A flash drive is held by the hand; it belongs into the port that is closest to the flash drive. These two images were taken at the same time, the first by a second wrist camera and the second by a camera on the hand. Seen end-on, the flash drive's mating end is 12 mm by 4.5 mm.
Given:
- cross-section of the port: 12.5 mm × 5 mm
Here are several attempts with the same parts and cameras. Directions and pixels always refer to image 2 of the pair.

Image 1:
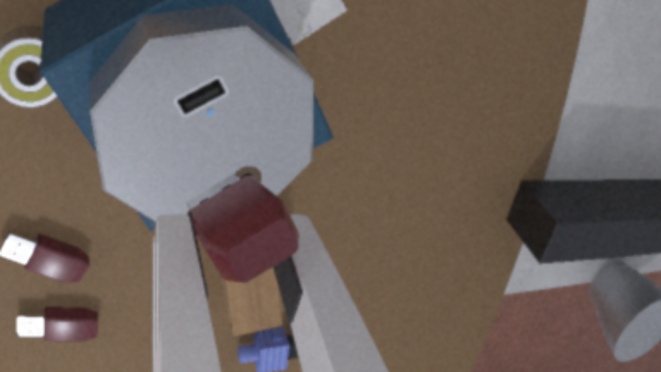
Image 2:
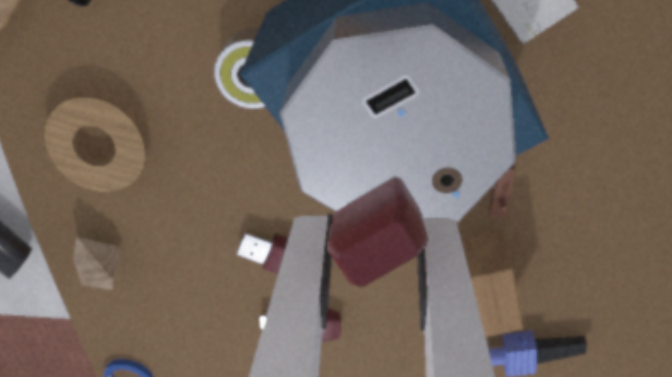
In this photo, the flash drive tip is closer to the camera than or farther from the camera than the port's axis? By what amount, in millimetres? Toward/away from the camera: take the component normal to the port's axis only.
farther, 3.6 mm

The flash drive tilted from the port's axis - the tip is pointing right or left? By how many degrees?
left, 1.2°

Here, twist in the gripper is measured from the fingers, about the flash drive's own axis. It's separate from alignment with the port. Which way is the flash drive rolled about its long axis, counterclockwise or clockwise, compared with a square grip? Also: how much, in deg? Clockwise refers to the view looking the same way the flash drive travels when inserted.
counterclockwise, 31.9°

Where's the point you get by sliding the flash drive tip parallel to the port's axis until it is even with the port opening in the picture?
(376, 109)

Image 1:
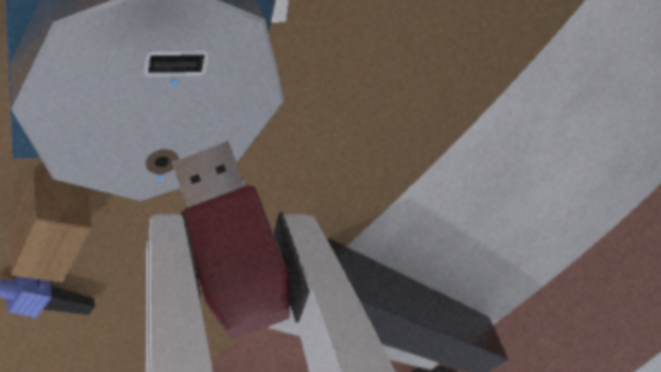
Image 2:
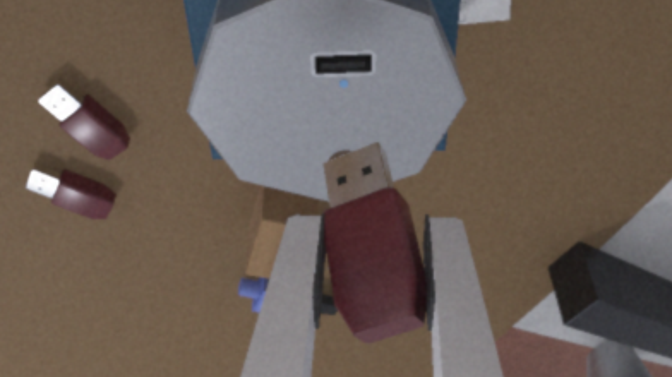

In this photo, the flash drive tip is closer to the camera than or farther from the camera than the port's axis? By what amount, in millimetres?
farther, 5.2 mm

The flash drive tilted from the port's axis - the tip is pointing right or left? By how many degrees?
left, 5.9°

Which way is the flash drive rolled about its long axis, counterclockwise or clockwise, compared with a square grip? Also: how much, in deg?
counterclockwise, 22.6°

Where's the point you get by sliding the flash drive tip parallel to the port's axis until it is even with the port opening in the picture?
(348, 82)
